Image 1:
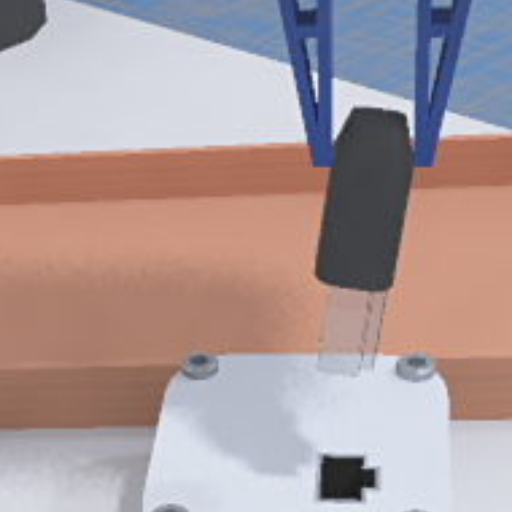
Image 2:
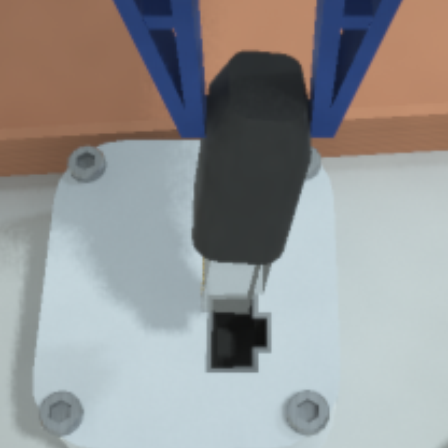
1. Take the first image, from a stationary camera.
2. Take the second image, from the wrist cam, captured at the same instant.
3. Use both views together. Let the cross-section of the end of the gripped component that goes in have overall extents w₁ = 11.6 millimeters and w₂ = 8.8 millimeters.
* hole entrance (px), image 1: [341, 478]
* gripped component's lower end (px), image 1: [338, 360]
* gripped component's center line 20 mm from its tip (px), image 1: [358, 242]
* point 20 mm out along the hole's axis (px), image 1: [338, 378]
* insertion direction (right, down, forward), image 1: [0.10, 0.85, 0.52]
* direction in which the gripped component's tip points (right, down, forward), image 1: [-0.09, 0.92, 0.39]
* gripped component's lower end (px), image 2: [224, 278]
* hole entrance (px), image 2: [232, 332]
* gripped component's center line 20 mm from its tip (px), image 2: [243, 194]
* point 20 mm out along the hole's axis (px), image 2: [226, 287]
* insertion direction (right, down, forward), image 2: [0.02, 0.48, 0.88]
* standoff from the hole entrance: 23.3 mm
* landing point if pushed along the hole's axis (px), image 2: [232, 331]
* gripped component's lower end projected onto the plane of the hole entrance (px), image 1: [341, 477]
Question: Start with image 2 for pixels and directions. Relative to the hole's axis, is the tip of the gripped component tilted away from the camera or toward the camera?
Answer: toward
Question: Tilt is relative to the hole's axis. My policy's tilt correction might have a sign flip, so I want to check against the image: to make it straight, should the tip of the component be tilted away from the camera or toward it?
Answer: The tip should be tilted away from the camera.
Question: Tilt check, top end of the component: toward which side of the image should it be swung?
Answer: Left
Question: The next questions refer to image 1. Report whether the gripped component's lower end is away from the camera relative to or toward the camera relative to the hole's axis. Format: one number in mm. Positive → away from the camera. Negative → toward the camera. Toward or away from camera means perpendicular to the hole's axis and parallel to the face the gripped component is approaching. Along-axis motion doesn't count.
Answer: +0.1
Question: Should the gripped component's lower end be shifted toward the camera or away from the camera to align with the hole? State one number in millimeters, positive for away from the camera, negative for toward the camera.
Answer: -0.1
